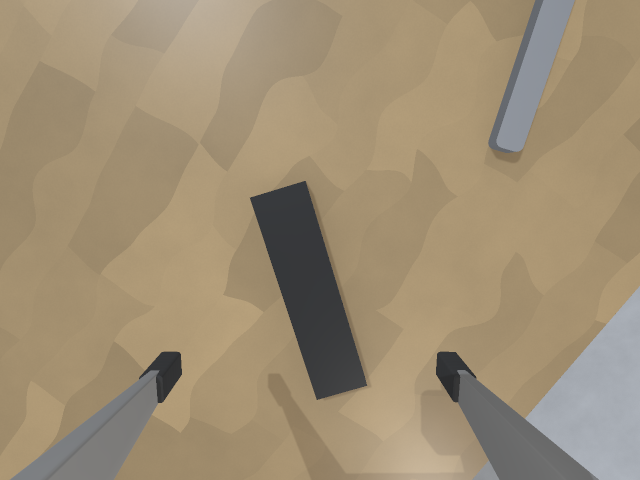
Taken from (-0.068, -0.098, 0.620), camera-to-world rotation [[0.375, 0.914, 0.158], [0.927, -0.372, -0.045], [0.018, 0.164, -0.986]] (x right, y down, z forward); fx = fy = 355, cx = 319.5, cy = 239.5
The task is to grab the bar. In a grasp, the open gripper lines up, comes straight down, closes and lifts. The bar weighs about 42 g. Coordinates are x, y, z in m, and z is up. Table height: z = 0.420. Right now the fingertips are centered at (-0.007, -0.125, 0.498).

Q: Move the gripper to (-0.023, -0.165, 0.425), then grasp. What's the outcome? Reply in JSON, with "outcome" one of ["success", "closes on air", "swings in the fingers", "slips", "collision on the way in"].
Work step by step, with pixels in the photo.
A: Open fingertips: (151, 299) and (316, 299)
Their height above the table: 0.005 m
Way in: a finger hits the bar at (319, 311).
Answer: {"outcome": "collision on the way in"}
